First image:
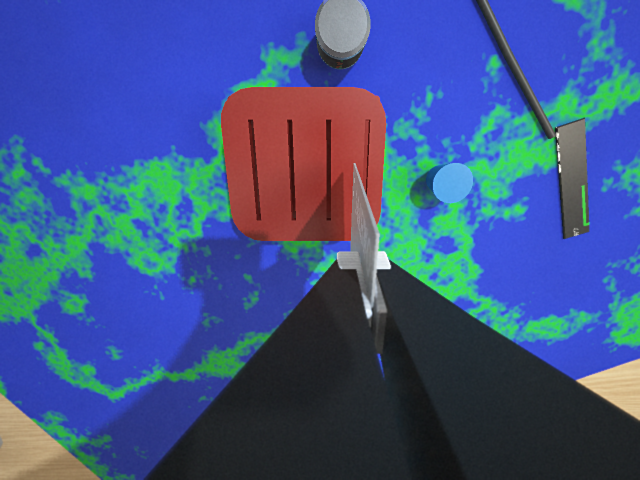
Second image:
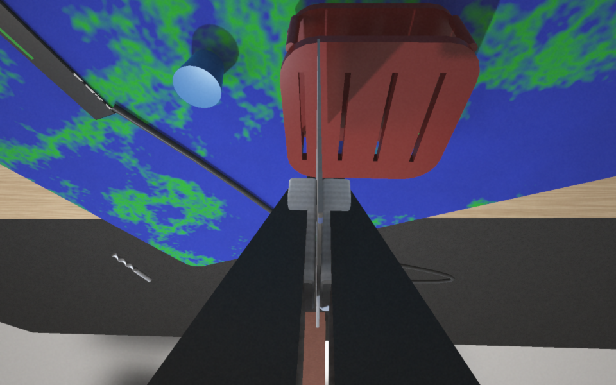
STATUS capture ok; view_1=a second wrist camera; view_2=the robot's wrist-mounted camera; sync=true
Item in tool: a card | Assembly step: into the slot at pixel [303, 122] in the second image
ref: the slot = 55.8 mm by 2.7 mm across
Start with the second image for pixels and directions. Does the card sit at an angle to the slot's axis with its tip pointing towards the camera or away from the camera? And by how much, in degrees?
Away, 6°
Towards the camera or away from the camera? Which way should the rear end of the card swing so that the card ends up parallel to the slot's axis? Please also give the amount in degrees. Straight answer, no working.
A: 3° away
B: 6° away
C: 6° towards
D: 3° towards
B
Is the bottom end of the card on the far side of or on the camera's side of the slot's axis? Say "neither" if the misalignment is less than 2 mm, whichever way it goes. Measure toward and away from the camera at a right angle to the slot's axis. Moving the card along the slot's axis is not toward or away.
Camera's side
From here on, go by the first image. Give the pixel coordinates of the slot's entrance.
(365, 173)
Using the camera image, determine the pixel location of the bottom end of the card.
(352, 212)
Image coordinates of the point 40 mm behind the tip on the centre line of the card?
(357, 246)
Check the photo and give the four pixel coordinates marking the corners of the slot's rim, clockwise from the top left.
(365, 119), (370, 119), (365, 220), (361, 220)
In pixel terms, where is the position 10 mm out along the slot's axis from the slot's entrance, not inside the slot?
(367, 175)
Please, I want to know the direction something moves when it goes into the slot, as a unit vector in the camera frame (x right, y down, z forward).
[0.00, -0.33, 0.94]
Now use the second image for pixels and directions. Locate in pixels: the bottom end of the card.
(317, 103)
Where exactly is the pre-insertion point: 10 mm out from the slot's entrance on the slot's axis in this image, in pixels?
(302, 135)
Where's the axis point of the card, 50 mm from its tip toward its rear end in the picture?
(318, 182)
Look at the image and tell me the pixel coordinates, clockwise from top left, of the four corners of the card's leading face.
(317, 42), (319, 42), (318, 150), (316, 150)
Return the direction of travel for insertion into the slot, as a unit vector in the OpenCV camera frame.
[0.04, -0.79, 0.62]
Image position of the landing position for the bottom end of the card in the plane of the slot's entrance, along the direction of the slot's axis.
(318, 88)
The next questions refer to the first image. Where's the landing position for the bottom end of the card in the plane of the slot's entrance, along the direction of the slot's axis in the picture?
(350, 207)
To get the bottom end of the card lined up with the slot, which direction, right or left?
Right
